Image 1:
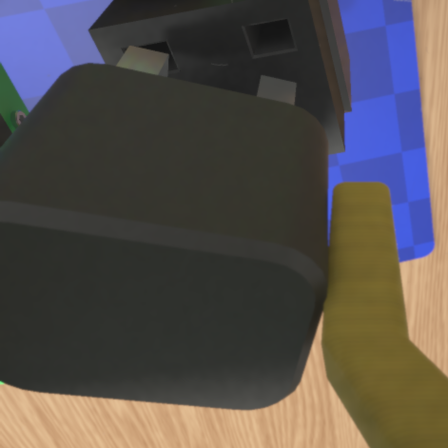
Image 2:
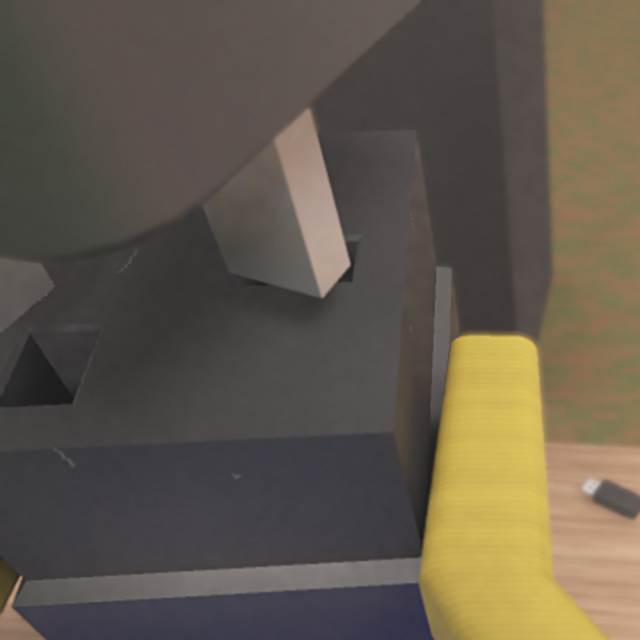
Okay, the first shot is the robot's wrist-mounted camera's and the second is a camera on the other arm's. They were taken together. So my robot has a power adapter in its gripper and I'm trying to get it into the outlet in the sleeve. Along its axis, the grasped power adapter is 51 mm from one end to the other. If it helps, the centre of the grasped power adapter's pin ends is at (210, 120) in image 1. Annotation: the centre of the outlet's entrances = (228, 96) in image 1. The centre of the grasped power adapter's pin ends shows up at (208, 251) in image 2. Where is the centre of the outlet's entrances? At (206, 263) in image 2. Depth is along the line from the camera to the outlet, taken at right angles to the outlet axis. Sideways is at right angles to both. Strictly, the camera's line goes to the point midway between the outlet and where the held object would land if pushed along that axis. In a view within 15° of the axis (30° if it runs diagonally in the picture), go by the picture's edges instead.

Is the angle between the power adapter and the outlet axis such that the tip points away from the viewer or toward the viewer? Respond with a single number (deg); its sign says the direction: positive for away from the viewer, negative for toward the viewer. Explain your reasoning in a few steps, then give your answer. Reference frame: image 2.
If it were straight, the power adapter would be seen about 54° from end-on
It's seen about 55° from end-on
Its tail end leans 55 - 54 = 1° away from the viewer, so its tip points toward the viewer
So: -1
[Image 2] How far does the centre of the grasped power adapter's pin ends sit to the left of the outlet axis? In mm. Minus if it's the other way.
-0.5
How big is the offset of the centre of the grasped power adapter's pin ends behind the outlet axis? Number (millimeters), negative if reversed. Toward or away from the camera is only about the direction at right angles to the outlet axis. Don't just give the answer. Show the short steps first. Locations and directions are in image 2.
Image 2: tip at (208, 251), outlet at (206, 263)
Image 1: tip at (210, 120), outlet at (228, 96)
Let g be the gap along the axis, d the offset away from image 2's camera, and s the offset to the right in image 2
s ≈ 0.5 mm
In image 2 it looks 0.8 mm out along the axis: 0.8 g + 0.59 d = 0.8
In image 1 it looks 5.2 mm out along the axis: 0.5 g - 0.73 d + 0.47 s = 5.2
Solving: g = 4.0 mm, d = -4.1 mm
So: -4.1
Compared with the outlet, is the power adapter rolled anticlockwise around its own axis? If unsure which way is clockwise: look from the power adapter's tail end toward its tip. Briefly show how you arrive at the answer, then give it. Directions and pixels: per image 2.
Across its tip, its midline runs from (80, 375) to (307, 155)
Matched to the outlet, that would run from (166, 385) to (240, 149)
So it's rolled about 25° clockwise
So: no
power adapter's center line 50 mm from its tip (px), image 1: (144, 328)
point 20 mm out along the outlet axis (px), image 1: (210, 155)
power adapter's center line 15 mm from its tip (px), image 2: (130, 62)
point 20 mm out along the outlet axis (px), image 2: (107, 22)
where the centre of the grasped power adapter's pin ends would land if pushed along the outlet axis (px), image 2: (224, 290)
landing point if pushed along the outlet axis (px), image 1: (214, 109)
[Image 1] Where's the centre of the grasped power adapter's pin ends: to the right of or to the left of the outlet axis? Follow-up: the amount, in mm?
left, 1.7 mm
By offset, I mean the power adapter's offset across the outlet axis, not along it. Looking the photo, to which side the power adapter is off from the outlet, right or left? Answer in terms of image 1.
Left
